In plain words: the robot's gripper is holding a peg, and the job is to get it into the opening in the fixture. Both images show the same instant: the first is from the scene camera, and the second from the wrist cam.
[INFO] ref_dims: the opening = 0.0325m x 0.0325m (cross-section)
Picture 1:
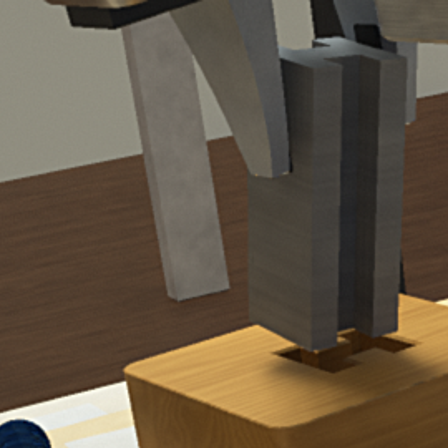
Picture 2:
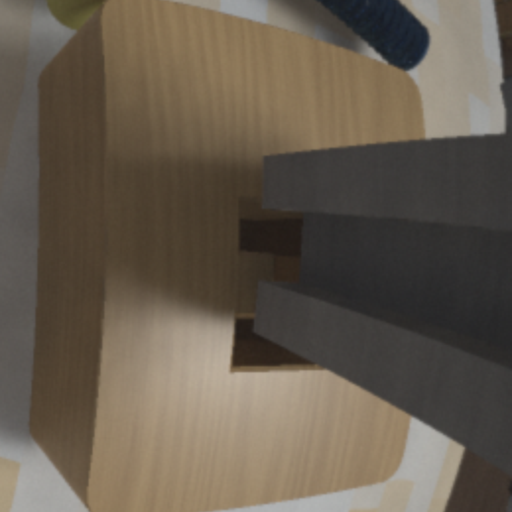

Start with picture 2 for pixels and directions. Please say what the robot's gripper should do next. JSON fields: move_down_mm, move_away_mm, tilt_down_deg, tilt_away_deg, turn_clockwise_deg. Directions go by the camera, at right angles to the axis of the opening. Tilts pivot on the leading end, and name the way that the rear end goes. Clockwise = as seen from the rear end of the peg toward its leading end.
{"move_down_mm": 7.9, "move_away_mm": 0.7, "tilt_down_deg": -5, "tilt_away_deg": 8, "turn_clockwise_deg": 1}
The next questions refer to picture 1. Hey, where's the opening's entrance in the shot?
(346, 348)
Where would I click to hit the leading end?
(322, 326)
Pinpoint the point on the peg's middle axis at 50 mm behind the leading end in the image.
(325, 160)
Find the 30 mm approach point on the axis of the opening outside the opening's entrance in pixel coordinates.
(333, 251)
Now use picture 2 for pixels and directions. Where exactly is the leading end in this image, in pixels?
(327, 249)
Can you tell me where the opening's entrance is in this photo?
(299, 287)
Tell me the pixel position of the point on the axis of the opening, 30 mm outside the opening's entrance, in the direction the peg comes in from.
(405, 301)
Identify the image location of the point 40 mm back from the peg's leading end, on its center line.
(476, 279)
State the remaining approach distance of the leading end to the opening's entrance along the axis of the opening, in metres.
0.009 m
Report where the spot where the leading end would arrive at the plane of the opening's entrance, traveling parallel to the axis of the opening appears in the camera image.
(298, 248)
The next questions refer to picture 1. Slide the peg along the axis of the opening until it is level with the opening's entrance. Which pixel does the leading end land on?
(326, 355)
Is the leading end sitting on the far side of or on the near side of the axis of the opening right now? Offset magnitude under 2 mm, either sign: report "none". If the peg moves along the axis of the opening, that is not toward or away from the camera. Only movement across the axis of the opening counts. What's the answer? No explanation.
Near side
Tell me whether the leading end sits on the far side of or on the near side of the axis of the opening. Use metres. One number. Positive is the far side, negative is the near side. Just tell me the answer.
-0.005
